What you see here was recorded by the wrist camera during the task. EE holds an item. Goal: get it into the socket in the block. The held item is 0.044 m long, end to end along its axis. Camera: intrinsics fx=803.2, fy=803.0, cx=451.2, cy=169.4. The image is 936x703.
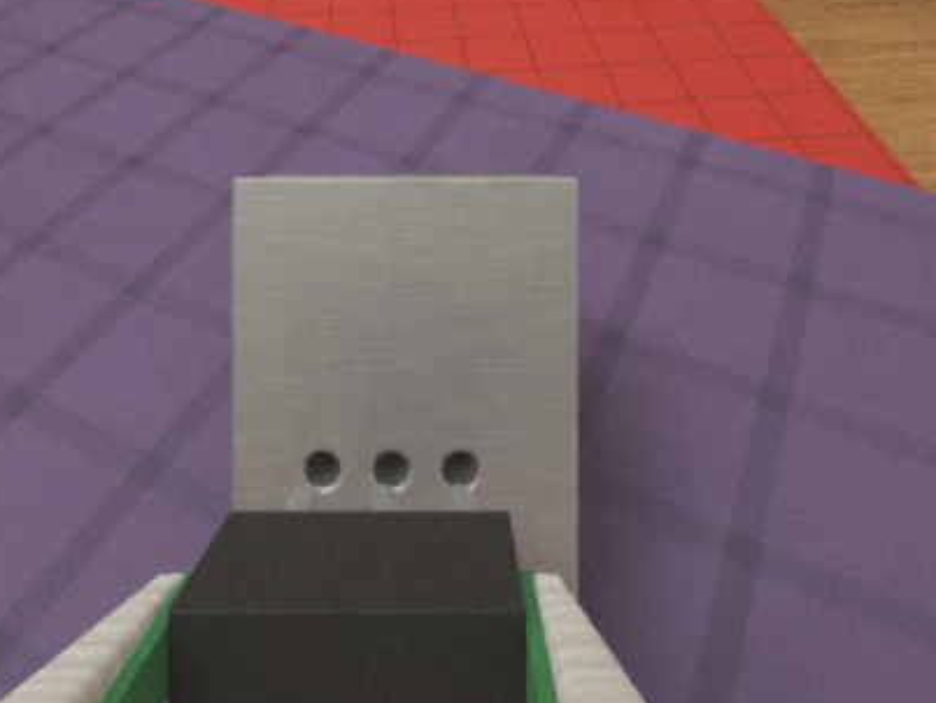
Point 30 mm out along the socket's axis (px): (374, 553)
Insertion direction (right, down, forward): [0.00, 0.00, 1.00]
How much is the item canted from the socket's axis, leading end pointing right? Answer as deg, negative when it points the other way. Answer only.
0
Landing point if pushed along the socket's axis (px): (389, 467)
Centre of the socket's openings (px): (390, 471)
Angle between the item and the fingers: 0°
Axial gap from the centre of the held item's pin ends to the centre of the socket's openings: 13 mm
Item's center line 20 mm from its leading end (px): (369, 561)
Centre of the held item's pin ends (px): (382, 499)
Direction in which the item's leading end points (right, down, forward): [0.00, 0.00, 1.00]
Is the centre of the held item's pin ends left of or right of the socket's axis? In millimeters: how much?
0 mm
